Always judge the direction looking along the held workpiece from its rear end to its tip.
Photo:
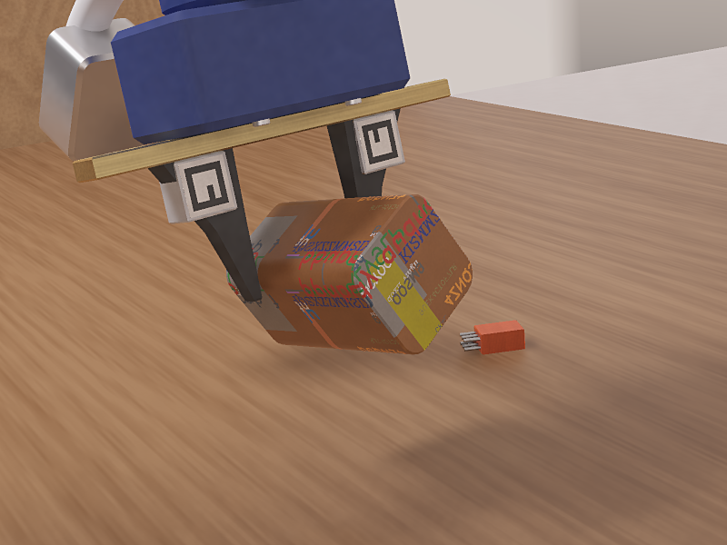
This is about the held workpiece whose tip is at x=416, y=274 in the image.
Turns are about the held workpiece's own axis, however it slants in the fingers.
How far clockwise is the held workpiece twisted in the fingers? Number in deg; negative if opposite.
30.5
